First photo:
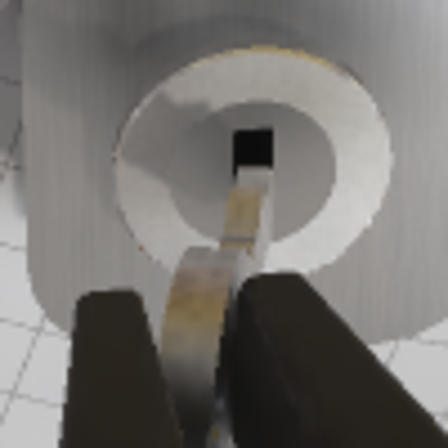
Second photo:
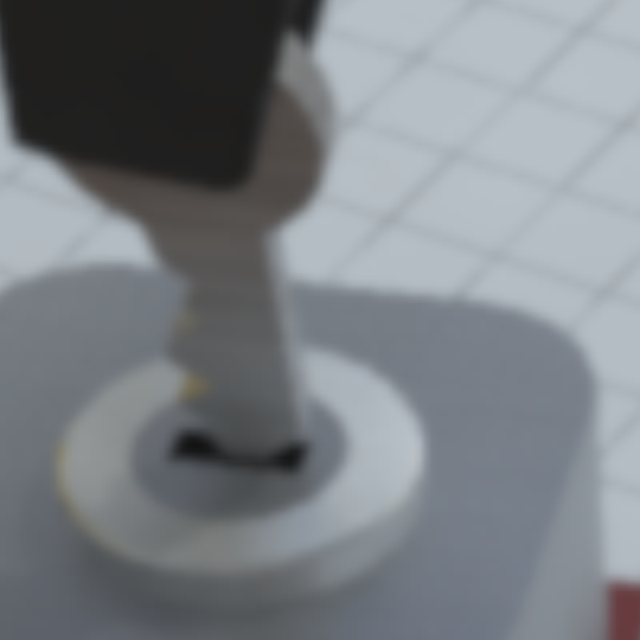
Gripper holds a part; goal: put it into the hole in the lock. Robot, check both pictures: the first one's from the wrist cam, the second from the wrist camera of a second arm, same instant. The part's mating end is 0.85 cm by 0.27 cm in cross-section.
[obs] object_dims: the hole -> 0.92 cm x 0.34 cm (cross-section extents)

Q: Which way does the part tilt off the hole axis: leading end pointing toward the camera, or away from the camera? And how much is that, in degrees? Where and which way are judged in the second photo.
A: away, 10°

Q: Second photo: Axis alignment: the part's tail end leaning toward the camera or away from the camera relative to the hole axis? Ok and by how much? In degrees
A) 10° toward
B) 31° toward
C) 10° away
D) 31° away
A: A
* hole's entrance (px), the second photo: (239, 451)
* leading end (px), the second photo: (250, 442)
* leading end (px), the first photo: (259, 183)
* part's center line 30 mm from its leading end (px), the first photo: (204, 371)
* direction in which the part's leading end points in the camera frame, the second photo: [0.04, 0.62, 0.78]
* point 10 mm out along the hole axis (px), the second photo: (226, 331)
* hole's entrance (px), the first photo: (252, 175)

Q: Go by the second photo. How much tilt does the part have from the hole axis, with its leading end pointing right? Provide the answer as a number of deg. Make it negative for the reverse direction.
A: +3

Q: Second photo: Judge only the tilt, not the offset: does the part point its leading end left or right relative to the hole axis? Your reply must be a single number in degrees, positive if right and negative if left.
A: +3
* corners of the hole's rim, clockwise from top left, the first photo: (234, 129), (273, 127), (270, 219), (232, 221)
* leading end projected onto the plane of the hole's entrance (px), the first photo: (259, 181)
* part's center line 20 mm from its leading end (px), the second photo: (209, 234)
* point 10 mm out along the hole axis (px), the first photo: (260, 228)
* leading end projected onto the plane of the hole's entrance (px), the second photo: (250, 446)

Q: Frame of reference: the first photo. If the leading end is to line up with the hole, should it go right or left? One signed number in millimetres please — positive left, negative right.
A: 0
